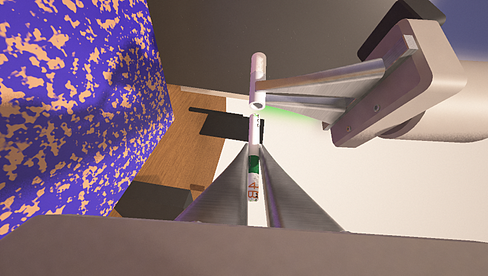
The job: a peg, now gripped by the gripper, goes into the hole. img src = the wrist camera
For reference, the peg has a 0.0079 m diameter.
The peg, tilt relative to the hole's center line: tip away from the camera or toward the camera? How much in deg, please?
away, 4 degrees
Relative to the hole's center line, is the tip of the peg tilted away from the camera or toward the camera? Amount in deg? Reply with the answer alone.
away, 4 degrees
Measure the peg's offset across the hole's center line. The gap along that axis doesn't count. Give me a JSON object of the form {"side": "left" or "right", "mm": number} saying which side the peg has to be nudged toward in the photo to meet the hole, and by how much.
{"side": "right", "mm": 1.4}
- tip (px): (254, 115)
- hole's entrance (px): (256, 106)
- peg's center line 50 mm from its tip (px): (252, 179)
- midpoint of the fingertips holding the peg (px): (253, 149)
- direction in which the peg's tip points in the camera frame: [0.05, -0.89, 0.45]
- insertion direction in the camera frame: [0.06, -0.92, 0.38]
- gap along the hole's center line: 8.2 mm
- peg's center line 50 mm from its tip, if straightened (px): (251, 180)
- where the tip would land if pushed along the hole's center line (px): (255, 106)
